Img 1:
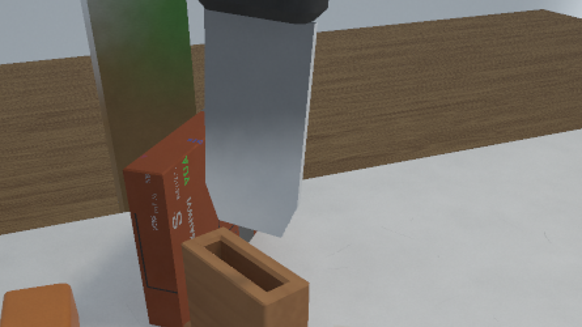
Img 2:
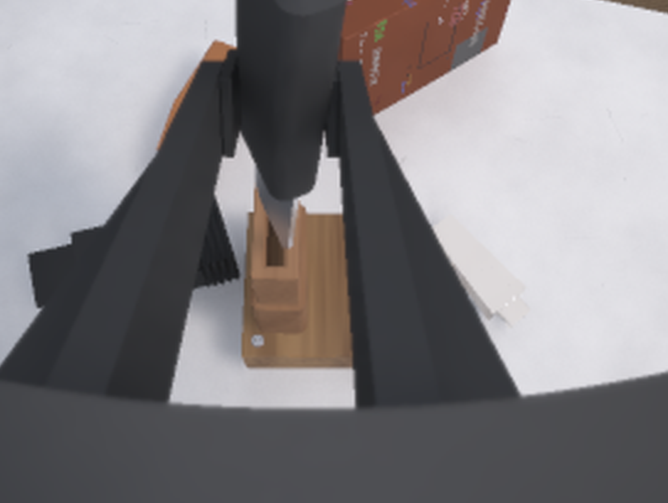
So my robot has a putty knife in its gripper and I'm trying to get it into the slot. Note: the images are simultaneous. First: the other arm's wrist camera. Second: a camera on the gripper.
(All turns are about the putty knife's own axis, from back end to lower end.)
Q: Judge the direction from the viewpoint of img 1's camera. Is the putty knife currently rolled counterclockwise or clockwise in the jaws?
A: Counterclockwise

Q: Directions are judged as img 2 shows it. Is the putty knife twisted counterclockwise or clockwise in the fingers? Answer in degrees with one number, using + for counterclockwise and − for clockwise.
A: 25

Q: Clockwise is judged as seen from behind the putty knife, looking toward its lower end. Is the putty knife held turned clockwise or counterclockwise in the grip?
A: Counterclockwise
